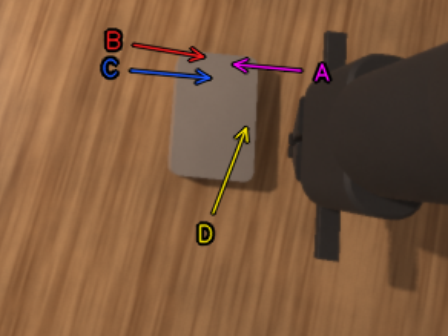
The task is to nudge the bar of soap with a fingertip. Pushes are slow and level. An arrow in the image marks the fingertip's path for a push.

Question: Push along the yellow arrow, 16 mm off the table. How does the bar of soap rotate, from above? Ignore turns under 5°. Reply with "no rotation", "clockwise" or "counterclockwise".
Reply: counterclockwise
